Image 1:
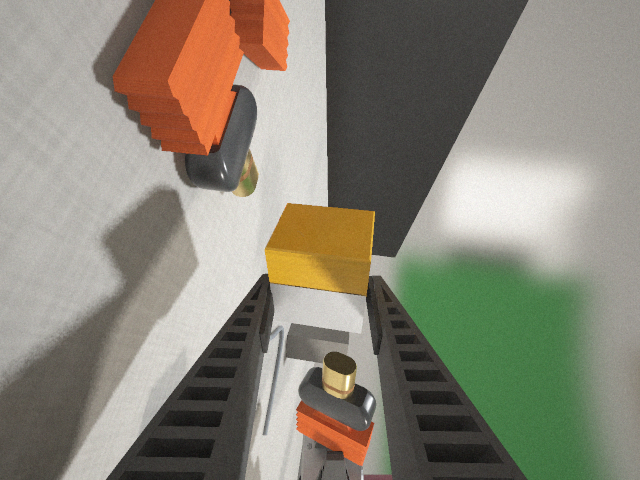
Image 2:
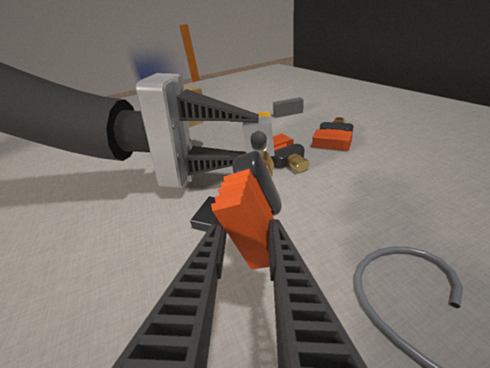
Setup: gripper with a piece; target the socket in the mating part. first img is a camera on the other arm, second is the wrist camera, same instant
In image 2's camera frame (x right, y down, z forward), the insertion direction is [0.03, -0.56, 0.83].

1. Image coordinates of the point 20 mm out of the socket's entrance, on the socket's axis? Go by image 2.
x=259, y=149

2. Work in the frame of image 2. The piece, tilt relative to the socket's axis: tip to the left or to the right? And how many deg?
8 deg right

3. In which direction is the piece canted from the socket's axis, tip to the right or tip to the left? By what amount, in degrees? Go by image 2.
8 deg right

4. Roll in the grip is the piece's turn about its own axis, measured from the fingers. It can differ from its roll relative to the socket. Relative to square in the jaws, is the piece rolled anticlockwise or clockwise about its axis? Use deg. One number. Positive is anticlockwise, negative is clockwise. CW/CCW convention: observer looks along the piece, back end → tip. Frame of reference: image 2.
+26

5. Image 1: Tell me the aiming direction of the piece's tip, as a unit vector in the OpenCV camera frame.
[0.03, -0.85, -0.52]

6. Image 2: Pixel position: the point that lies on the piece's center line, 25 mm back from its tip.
x=260, y=177

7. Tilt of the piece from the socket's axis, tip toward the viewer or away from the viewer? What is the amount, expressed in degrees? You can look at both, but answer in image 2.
1 deg toward

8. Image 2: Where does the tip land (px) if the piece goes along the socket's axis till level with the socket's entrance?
x=262, y=133

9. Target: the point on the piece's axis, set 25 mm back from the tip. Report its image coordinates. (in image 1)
x=337, y=387

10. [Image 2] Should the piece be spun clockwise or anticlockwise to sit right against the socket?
clockwise

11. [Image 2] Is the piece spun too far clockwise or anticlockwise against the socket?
anticlockwise

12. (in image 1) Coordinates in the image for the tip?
x=340, y=362

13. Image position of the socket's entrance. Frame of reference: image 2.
x=258, y=141

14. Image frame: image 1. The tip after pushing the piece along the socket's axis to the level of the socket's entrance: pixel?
x=344, y=295

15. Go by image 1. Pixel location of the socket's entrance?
x=323, y=299

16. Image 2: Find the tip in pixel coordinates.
x=263, y=161

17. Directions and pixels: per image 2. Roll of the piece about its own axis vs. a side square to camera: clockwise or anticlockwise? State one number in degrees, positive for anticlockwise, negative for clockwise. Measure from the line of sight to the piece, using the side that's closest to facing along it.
+33

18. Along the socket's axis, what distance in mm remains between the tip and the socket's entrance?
62.5 mm

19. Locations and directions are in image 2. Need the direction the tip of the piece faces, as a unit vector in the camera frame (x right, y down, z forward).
[0.17, -0.57, 0.80]

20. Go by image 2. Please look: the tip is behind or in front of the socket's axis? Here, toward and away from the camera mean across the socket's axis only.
in front

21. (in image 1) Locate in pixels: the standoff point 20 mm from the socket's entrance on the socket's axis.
x=323, y=324

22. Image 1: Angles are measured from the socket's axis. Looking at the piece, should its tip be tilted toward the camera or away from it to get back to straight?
toward

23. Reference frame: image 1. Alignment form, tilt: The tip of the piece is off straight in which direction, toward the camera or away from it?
The tip is off straight by 8° away from the camera.
